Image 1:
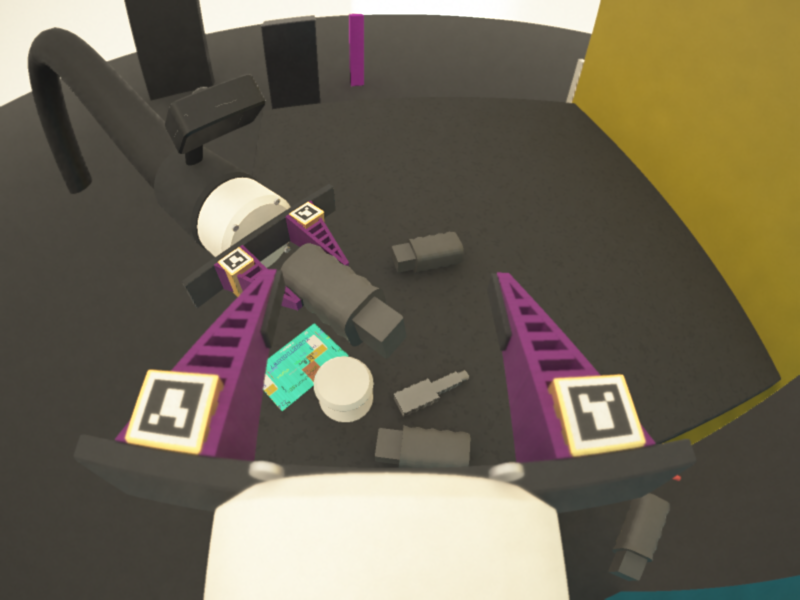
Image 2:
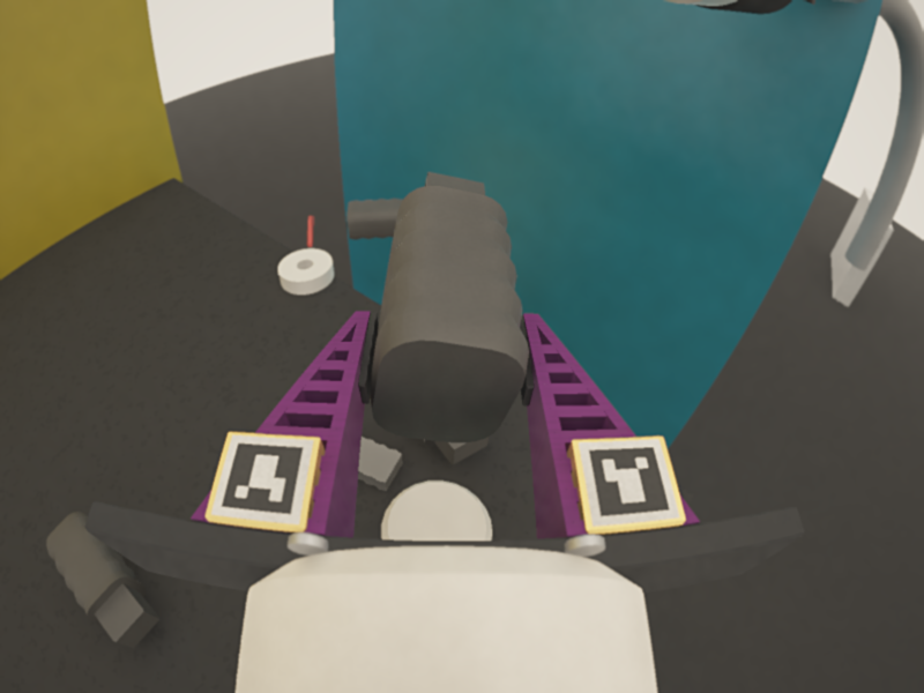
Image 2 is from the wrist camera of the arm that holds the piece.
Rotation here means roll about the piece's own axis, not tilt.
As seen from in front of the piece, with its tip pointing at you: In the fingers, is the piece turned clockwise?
No
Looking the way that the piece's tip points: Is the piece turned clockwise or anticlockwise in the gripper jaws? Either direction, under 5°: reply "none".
Clockwise
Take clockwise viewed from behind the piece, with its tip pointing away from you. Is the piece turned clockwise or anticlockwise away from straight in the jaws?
Clockwise
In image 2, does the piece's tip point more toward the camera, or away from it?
Away
